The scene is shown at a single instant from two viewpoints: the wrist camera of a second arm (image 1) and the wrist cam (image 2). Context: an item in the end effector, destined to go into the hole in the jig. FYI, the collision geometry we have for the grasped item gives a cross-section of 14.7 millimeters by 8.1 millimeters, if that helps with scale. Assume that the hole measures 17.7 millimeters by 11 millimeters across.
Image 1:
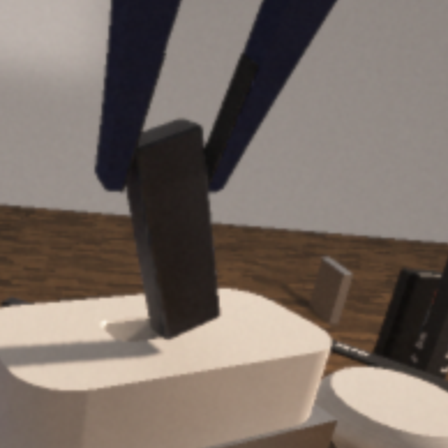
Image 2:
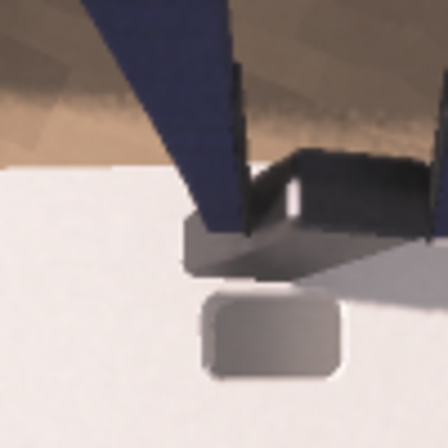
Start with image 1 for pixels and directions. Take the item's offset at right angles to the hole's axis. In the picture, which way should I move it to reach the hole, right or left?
left
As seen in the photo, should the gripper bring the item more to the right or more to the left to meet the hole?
It should bring it more to the left.
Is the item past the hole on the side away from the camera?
No
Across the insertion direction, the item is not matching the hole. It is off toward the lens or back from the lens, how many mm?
Toward the lens, 6.0 mm.
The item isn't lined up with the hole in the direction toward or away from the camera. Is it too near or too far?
Too near
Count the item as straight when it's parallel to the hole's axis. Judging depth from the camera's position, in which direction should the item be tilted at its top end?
Away from the camera's position
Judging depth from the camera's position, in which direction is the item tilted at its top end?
Toward the camera's position
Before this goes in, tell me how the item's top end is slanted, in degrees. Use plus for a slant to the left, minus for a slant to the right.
+16°
